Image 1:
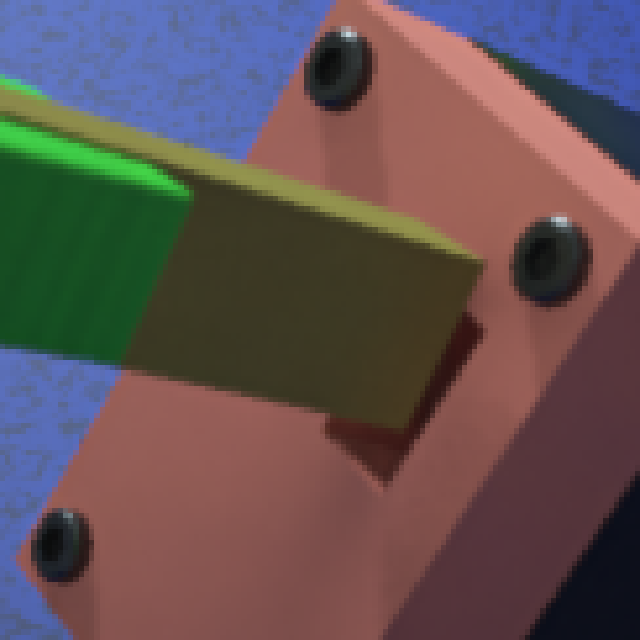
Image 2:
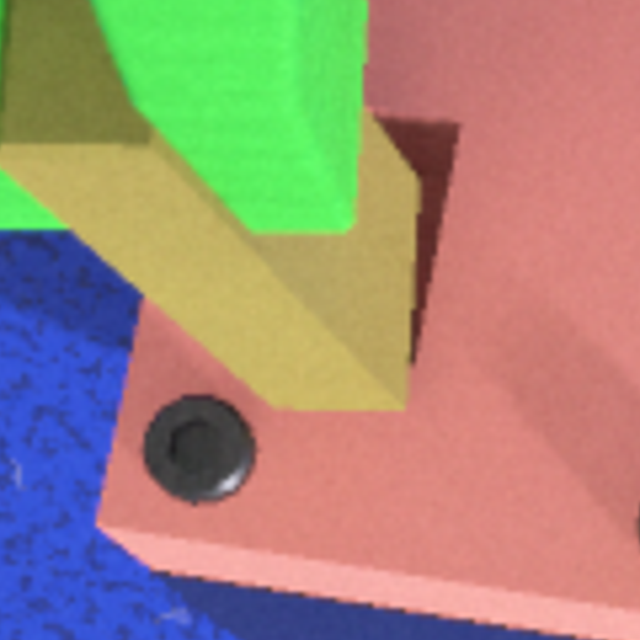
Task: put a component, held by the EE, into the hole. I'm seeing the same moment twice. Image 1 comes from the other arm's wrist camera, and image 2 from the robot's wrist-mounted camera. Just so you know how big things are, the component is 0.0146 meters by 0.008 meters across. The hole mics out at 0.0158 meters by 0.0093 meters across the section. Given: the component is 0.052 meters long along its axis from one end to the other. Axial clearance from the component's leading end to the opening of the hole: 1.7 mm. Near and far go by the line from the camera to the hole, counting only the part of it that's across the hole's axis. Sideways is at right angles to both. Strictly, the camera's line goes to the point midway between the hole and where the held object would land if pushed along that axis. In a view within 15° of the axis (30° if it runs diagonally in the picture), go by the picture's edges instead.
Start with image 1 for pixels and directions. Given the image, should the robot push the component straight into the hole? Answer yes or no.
No. Swing the component's rear end 4.0° farther from the camera, pivoting on its leading end. Turn it 7.6° clockwise, as seen from its rear end. Shift the component 0.0044 m down in the image and 0.0014 m farther from the camera. Then guide it straight in.

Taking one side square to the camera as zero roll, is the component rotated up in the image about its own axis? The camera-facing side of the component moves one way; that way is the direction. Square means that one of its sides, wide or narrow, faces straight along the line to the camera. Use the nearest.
no
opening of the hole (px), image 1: (401, 381)
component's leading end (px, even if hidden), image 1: (416, 326)
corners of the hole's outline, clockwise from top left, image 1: (421, 267), (487, 330), (382, 495), (321, 430)
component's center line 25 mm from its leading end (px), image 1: (202, 268)
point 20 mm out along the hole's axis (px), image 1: (224, 330)
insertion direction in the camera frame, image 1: [0.70, 0.10, 0.71]
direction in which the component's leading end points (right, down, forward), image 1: [0.66, 0.06, 0.75]
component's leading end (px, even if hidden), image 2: (349, 296)
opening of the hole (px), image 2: (364, 231)
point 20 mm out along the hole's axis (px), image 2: (309, 136)
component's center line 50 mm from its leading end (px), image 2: (99, 19)
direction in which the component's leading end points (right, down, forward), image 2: [0.02, 0.19, 0.98]
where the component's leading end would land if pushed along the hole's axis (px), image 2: (354, 303)
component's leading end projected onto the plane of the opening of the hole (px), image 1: (430, 331)
